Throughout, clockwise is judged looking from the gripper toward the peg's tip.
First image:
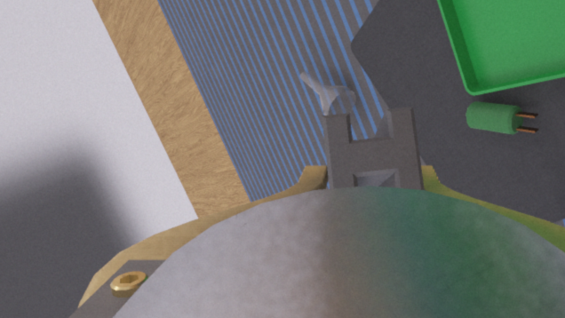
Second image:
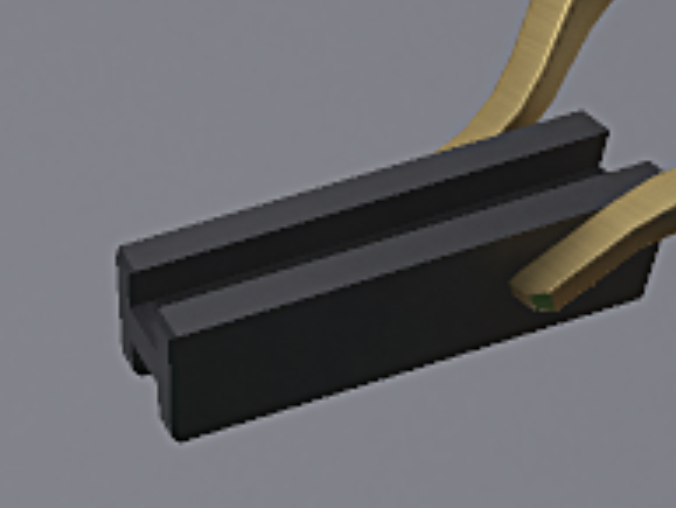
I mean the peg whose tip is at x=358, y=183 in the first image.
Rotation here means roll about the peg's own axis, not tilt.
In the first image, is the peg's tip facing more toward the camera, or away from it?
away

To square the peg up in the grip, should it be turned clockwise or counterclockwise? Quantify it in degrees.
7 degrees clockwise
